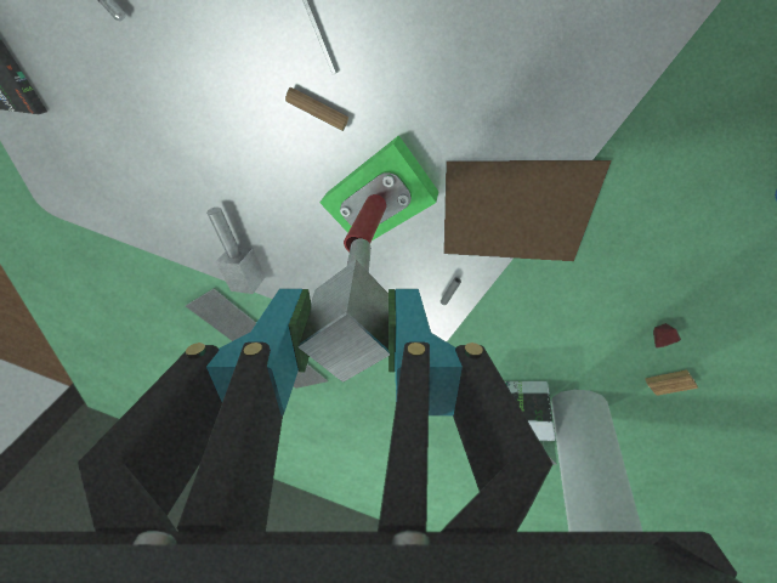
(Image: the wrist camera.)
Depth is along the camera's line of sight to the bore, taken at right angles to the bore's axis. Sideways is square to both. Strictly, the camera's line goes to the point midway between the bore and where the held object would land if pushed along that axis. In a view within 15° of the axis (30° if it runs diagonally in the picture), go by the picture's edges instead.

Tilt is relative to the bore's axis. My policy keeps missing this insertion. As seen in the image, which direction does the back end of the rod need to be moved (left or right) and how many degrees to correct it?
Left, 7 degrees

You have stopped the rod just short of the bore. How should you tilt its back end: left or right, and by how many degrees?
Left, 7°

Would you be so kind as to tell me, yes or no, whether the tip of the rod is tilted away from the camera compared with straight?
Yes

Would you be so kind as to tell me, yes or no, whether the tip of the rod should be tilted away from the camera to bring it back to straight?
No

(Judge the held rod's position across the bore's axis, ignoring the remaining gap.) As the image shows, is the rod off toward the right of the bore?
Yes

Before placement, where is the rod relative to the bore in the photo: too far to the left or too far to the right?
It's too far to the right.

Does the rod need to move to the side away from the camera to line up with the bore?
Yes
